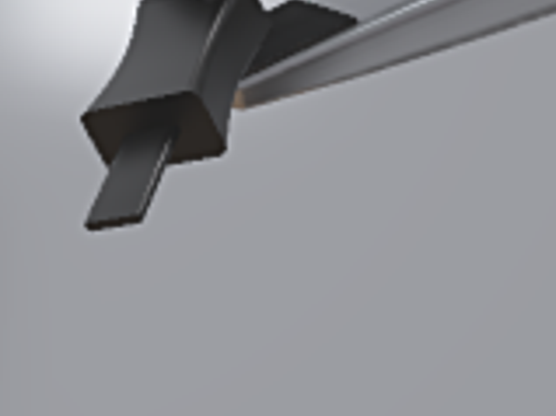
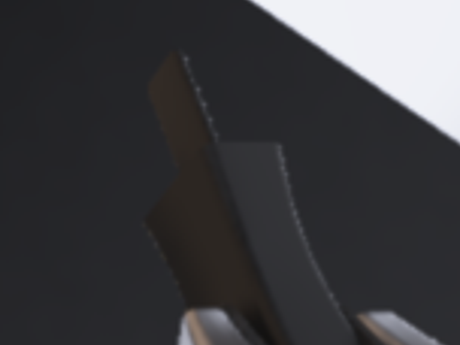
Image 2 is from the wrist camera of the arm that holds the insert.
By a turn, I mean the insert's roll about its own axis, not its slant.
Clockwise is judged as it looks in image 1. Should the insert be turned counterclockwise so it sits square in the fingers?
No
